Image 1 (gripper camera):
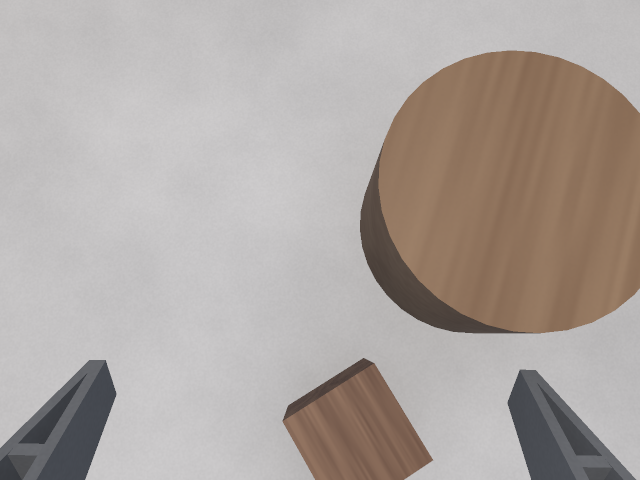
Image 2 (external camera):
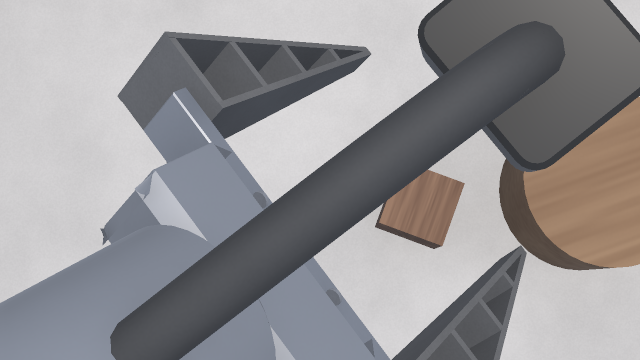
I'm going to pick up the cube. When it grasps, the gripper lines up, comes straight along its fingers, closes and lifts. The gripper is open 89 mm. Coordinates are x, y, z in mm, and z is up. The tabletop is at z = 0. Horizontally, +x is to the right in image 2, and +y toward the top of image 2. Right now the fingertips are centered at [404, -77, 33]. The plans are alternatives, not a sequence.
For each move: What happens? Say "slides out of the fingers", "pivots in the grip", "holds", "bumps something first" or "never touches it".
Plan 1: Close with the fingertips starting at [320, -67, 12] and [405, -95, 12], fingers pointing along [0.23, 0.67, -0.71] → bumps something first
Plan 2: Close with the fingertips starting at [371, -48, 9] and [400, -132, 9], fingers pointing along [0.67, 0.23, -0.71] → slides out of the fingers
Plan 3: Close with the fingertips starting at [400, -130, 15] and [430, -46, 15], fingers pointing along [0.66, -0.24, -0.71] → holds
